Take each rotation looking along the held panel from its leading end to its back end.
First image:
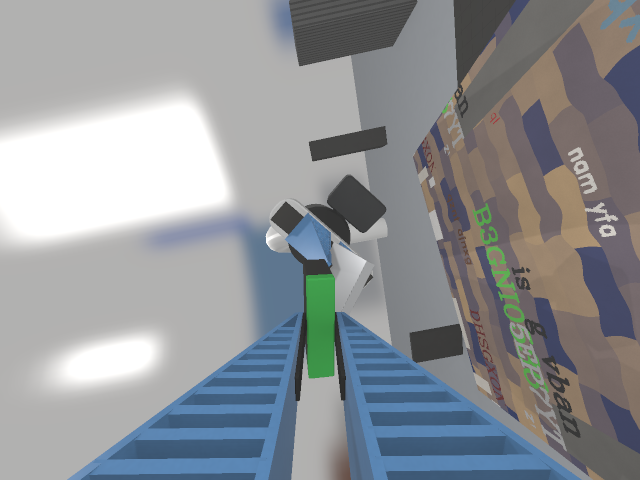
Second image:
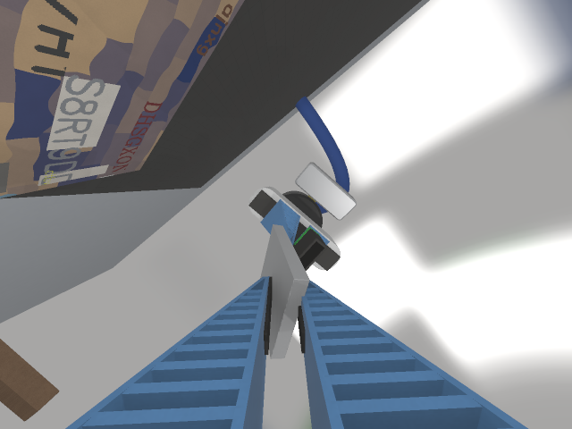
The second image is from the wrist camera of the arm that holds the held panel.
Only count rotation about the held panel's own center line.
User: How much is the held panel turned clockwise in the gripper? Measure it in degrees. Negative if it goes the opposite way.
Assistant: -15

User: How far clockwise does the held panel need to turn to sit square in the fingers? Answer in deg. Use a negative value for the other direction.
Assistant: 15
